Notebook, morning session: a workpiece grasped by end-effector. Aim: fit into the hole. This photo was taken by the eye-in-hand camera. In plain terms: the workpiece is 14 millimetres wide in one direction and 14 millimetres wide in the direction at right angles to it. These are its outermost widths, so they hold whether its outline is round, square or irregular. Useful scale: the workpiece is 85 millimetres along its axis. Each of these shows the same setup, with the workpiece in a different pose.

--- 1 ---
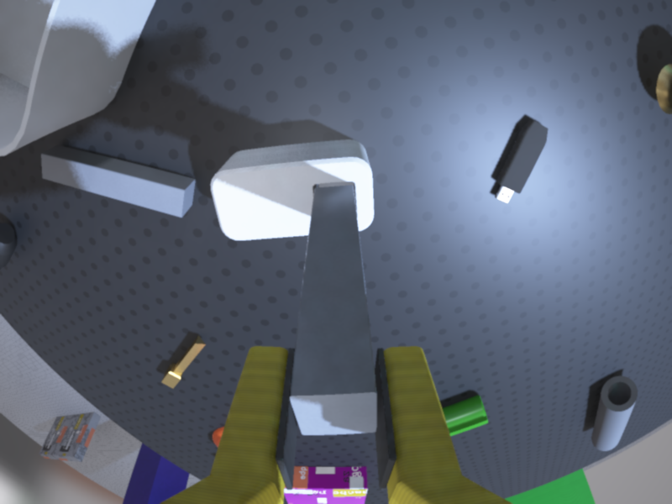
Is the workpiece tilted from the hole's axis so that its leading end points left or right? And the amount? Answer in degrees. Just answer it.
0°
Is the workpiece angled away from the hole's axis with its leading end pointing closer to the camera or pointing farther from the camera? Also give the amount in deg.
0°
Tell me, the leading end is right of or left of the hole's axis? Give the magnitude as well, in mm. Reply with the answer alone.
0 mm
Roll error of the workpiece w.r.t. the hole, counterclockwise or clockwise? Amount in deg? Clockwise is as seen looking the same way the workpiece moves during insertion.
0°
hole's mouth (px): (335, 202)
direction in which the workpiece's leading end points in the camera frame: [0.00, -0.54, 0.84]

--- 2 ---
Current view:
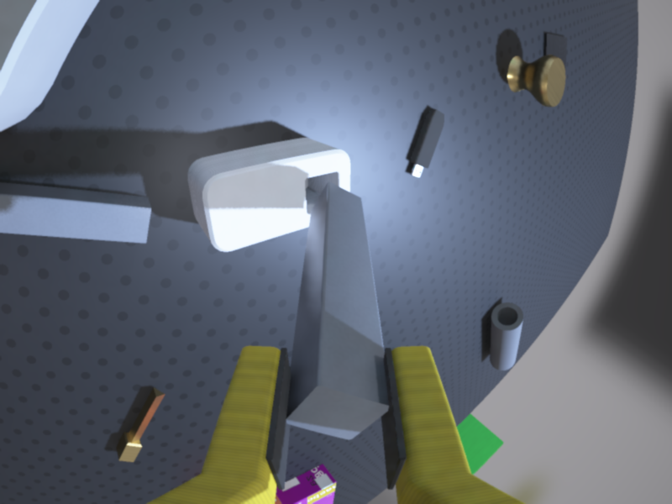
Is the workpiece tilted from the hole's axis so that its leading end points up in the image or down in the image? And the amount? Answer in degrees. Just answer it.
21° up
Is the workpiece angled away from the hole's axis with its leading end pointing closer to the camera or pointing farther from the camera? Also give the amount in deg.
27° farther
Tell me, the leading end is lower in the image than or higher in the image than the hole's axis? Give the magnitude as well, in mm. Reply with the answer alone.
2 mm lower
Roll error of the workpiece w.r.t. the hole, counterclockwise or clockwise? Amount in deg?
29° clockwise
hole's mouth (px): (323, 193)
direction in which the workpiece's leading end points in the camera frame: [0.00, -0.54, 0.84]

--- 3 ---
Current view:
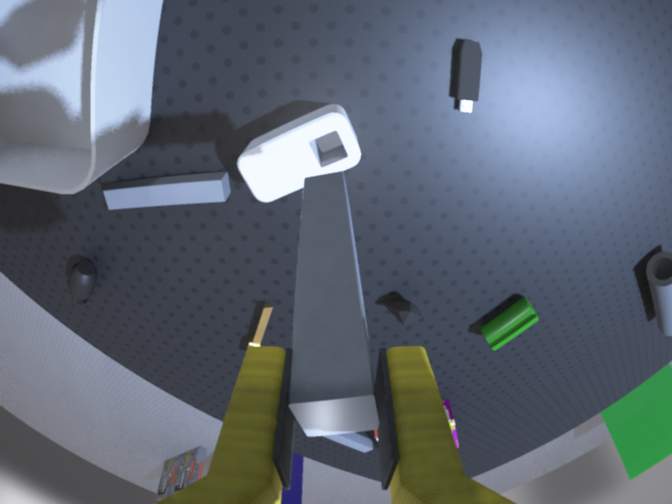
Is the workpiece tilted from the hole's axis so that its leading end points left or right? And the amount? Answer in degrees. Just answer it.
2° left
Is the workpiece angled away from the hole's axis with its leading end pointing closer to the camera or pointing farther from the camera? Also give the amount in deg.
3° closer
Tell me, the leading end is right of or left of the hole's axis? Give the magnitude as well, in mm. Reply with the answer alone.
0 mm
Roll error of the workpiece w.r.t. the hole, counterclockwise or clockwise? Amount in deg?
14° clockwise
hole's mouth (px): (328, 149)
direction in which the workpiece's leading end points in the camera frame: [-0.04, -0.60, 0.80]

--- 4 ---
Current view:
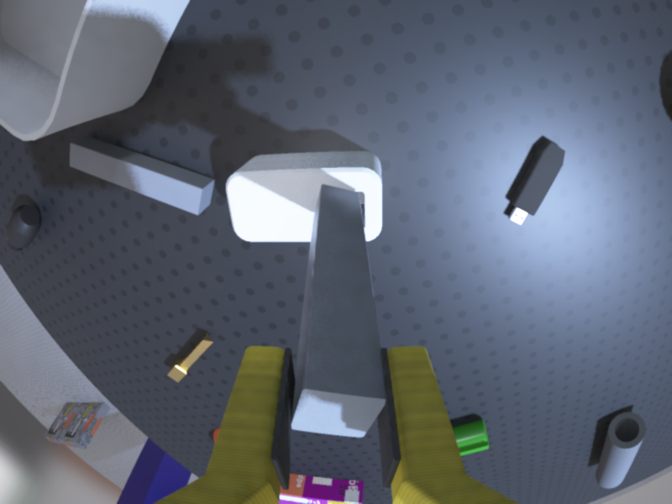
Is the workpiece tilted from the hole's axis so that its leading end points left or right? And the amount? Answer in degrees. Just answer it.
7° left
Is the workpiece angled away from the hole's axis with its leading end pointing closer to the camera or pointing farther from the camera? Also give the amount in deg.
1° closer
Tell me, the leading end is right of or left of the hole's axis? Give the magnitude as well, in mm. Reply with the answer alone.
4 mm left
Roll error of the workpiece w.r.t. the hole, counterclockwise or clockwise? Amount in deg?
17° clockwise
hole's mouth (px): (344, 210)
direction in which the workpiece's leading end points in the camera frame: [0.00, -0.54, 0.84]

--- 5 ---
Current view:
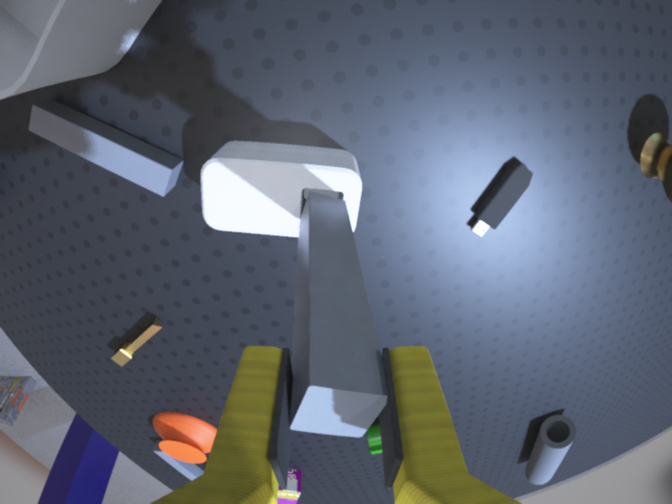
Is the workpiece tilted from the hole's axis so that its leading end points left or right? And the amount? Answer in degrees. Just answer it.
3° left
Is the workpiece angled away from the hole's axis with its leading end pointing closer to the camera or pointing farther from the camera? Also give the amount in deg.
2° farther
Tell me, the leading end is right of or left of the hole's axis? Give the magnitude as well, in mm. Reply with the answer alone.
0 mm
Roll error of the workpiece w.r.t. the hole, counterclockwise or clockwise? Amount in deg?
11° clockwise
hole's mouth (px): (321, 208)
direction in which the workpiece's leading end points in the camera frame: [-0.06, -0.50, 0.86]

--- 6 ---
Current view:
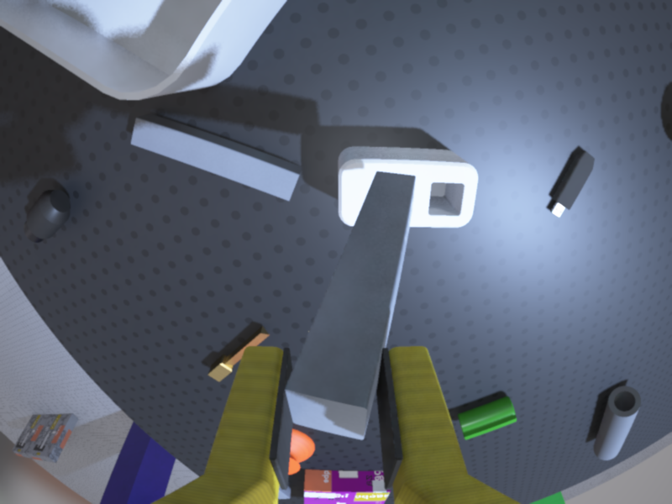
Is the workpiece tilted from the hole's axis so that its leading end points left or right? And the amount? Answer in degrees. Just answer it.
15° right
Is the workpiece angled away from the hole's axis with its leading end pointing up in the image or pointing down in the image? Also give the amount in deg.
9° up
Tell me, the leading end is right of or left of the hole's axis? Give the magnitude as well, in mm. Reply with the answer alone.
27 mm left
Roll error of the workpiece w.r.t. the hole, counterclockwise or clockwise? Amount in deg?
0°
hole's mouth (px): (446, 199)
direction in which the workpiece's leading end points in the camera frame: [0.26, -0.60, 0.76]

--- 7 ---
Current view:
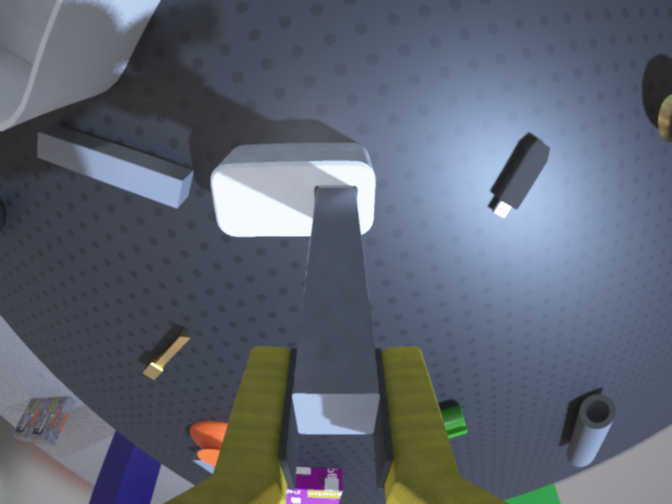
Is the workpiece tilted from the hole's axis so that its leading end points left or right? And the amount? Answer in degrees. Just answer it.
0°
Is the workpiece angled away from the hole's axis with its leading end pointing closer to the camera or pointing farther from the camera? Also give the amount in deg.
0°
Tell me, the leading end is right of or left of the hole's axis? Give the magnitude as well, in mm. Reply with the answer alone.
0 mm
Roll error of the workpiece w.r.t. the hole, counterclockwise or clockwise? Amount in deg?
0°
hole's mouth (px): (336, 205)
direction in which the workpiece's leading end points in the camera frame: [0.00, -0.54, 0.84]

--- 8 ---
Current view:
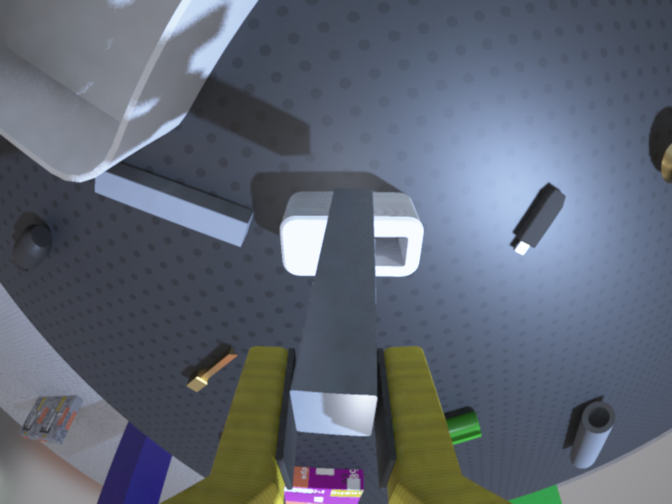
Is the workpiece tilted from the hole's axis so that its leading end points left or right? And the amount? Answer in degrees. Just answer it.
3° right
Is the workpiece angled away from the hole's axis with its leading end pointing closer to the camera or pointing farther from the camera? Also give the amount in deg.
1° farther
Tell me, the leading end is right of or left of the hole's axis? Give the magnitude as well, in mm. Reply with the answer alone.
11 mm left
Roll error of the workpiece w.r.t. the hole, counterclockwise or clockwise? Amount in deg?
0°
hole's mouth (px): (389, 252)
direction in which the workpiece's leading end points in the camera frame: [0.08, -0.53, 0.84]
